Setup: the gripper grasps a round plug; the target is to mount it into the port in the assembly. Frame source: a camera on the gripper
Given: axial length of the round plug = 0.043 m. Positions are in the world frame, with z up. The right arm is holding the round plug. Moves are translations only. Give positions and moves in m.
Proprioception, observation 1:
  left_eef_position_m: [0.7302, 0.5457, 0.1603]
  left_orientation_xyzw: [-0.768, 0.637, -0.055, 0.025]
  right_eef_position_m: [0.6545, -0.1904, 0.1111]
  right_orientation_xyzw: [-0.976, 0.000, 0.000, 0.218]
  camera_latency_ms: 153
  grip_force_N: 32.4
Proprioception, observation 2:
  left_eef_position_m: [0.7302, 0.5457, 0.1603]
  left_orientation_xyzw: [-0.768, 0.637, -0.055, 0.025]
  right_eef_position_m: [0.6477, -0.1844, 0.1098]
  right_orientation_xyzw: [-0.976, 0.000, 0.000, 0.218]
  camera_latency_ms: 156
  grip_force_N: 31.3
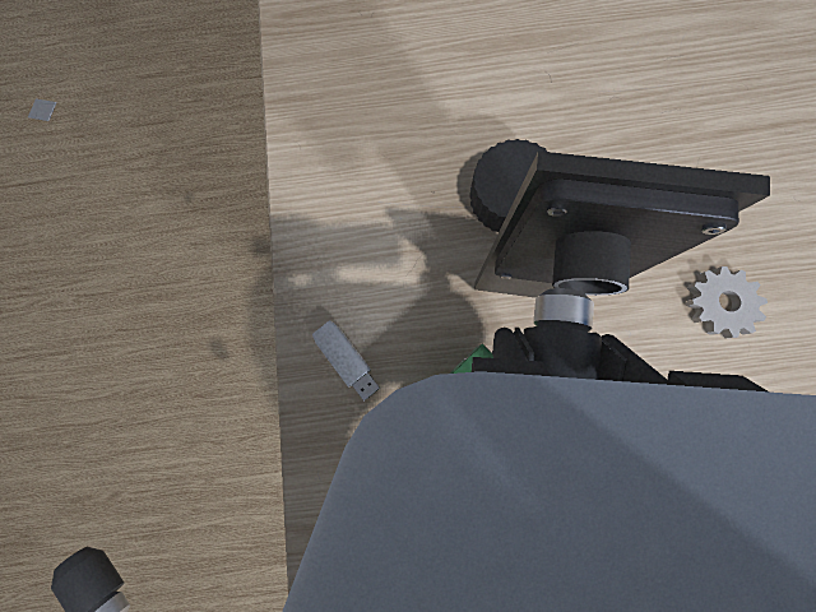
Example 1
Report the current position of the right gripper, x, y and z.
[0.6477, -0.1844, 0.1098]

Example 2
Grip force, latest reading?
31.3 N
